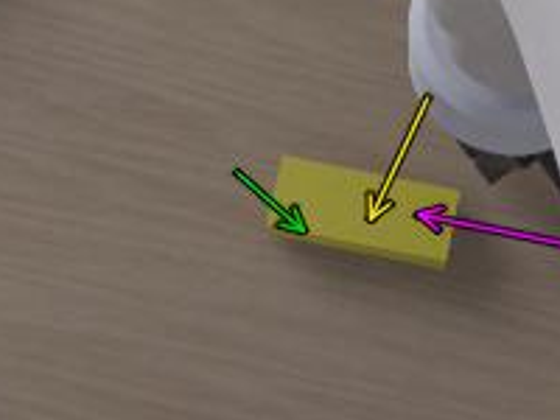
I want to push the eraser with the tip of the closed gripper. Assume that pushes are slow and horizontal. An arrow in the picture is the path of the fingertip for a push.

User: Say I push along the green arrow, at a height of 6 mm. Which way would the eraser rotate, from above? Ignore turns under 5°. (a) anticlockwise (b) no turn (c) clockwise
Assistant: a
